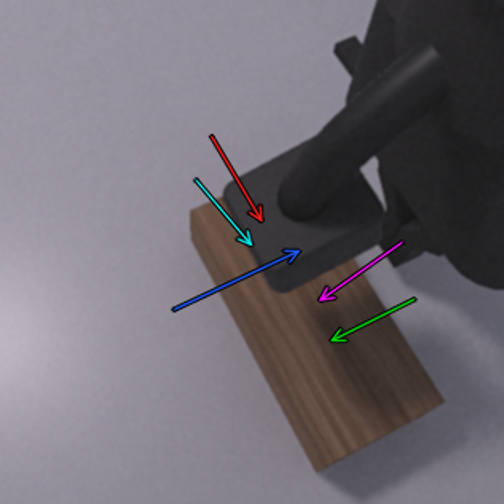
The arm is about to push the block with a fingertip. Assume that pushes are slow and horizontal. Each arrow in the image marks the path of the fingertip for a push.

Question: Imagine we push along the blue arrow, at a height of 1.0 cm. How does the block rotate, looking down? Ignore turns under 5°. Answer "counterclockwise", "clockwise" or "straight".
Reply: clockwise
